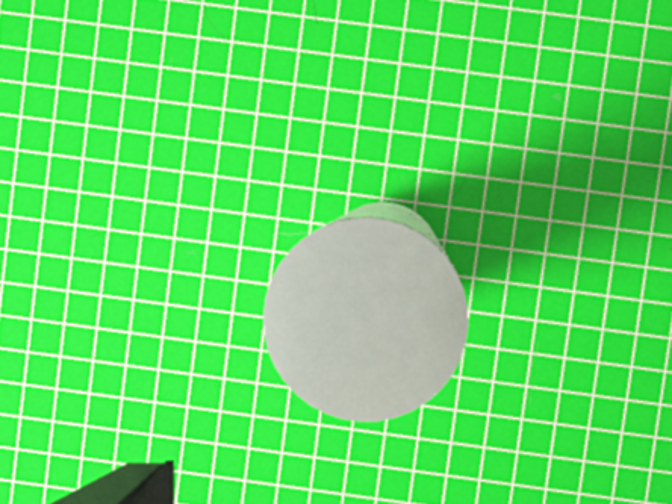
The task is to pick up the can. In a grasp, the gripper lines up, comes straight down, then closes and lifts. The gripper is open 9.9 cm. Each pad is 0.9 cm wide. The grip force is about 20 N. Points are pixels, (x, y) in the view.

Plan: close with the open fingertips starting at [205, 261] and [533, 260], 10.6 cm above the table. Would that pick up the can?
Yes.
